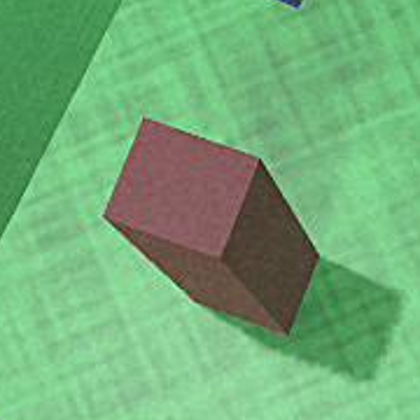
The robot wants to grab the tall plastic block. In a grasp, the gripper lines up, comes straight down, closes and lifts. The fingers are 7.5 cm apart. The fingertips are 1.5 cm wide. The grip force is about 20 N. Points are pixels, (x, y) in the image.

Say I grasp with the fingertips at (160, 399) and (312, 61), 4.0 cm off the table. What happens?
It's held firmly, and lifts cleanly.
